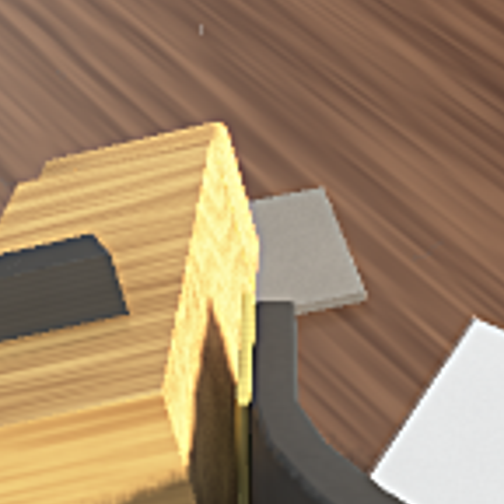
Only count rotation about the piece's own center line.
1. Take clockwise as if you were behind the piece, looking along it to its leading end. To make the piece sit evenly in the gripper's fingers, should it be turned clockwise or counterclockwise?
Clockwise

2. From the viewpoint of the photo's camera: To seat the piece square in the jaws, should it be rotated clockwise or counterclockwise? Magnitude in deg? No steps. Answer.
14 degrees clockwise
